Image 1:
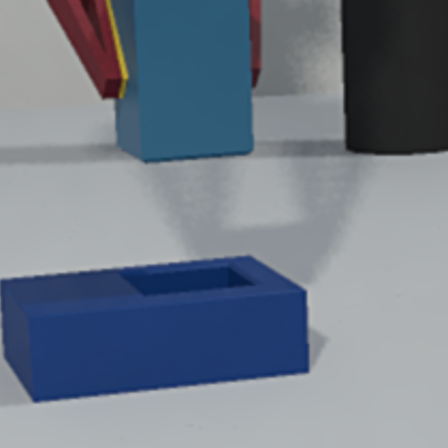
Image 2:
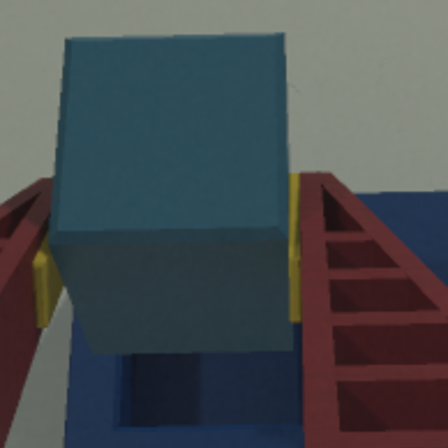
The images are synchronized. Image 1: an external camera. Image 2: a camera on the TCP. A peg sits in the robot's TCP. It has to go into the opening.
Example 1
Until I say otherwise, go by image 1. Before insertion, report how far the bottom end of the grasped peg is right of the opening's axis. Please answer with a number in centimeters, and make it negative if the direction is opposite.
+0.01
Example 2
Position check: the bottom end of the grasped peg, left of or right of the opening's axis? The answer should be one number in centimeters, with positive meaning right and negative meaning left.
+0.01
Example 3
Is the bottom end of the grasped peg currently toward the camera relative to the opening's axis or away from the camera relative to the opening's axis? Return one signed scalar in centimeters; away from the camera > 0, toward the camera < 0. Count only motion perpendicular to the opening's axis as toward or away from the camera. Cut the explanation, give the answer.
-0.03
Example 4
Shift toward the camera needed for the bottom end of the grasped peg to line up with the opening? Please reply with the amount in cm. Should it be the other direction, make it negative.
-0.03
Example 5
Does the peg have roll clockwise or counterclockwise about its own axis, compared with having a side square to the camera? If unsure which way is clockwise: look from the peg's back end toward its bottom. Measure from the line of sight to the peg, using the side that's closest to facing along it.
counterclockwise
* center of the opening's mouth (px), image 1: (188, 278)
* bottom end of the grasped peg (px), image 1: (183, 152)
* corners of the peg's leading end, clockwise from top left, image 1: (122, 150), (219, 142), (247, 155), (145, 163)
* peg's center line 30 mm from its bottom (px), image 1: (178, 33)
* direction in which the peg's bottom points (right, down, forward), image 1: [0.06, 0.97, 0.22]
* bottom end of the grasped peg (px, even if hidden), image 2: (195, 260)
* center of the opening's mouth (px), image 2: (209, 335)
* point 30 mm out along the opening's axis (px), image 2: (196, 268)
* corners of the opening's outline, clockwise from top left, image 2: (127, 254), (295, 250), (298, 422), (118, 425)
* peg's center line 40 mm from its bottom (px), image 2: (172, 137)
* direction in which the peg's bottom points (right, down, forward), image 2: [0.03, 0.56, 0.83]
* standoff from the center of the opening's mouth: 3.24 cm
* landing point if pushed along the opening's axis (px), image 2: (210, 333)
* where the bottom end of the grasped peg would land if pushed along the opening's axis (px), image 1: (189, 278)
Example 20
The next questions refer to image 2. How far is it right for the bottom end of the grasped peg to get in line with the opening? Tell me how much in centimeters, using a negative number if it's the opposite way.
-0.01
